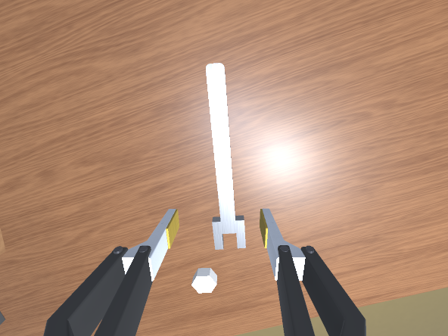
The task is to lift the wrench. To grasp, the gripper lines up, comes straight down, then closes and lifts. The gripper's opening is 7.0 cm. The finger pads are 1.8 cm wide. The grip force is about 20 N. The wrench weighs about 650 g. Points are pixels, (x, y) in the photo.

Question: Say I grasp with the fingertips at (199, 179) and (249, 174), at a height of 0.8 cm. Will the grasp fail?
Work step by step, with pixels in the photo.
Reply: Way in: clear.
The fingers overlap it by 0.5 cm from their tips.
Width at the pads: 2.1 cm
Once gripped, the pads press on it head-on.
Weight: about 650 g
Center of mass: (224, 176), 0.0 cm horizontally from the middle of where it's gripped
The pads can hold that.
Answer: No.
